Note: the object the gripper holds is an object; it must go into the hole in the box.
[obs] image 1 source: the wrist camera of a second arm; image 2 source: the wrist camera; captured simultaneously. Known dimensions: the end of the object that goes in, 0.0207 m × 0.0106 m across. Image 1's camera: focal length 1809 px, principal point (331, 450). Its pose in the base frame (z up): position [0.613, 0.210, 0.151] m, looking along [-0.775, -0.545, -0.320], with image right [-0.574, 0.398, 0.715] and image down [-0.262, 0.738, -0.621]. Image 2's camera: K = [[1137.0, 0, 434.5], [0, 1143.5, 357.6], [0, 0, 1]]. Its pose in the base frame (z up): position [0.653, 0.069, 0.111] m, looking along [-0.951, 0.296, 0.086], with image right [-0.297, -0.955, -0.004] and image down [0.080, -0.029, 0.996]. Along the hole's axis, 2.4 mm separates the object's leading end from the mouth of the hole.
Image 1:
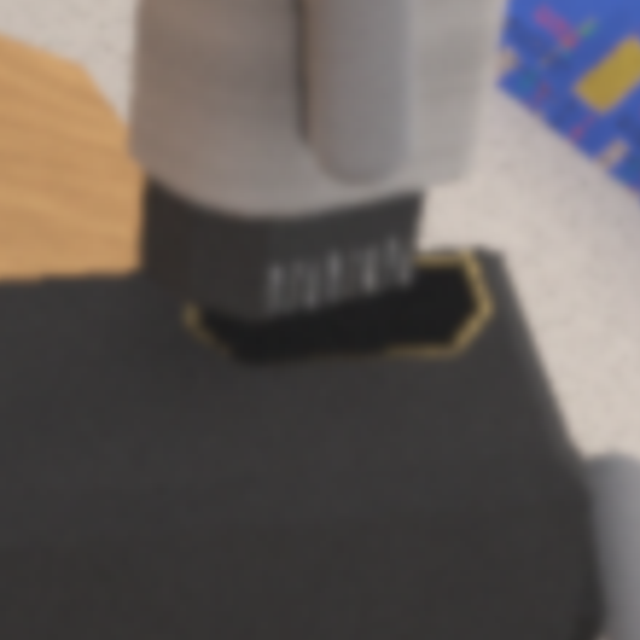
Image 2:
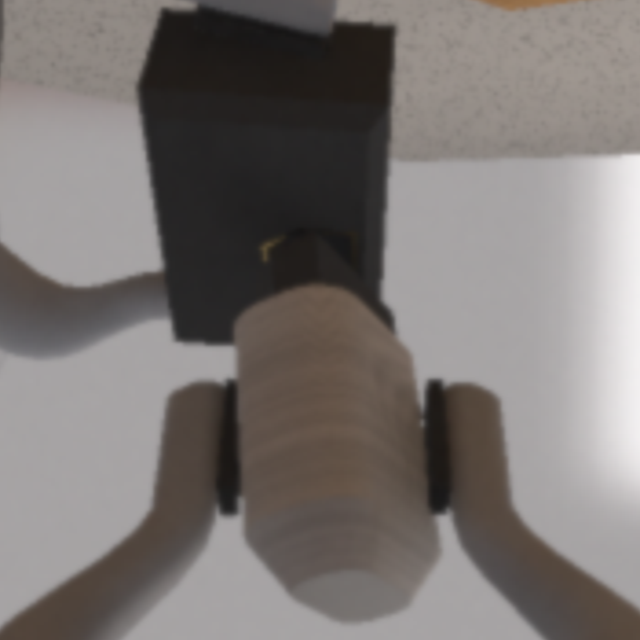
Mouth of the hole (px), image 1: (339, 310)
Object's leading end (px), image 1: (292, 273)
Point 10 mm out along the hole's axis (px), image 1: (342, 194)
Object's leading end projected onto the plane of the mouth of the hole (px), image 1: (292, 300)
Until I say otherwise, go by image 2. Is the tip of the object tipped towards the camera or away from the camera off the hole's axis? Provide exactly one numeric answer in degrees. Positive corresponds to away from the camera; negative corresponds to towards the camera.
-6
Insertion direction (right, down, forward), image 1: [-0.02, 0.76, 0.65]
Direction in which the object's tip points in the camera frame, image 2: [-0.14, -0.83, 0.55]
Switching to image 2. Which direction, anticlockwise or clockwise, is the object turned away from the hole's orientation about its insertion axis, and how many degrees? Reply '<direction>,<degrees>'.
anticlockwise,31
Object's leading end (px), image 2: (320, 287)
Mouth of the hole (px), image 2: (309, 290)
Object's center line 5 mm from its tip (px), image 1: (300, 210)
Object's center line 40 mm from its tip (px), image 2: (350, 573)
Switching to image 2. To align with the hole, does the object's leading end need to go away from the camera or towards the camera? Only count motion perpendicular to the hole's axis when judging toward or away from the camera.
Away
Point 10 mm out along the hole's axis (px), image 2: (303, 346)
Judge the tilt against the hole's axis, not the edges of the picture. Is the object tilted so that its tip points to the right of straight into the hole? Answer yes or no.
no
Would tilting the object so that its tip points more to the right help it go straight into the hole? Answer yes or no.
yes
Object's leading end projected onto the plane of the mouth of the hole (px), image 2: (322, 274)
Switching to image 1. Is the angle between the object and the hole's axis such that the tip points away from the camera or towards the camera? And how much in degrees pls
Towards, 10°
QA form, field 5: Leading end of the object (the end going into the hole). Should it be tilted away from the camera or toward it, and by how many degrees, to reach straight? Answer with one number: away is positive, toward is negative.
10°
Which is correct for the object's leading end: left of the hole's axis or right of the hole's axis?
Left
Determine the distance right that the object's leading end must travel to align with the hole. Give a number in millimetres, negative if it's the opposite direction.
3
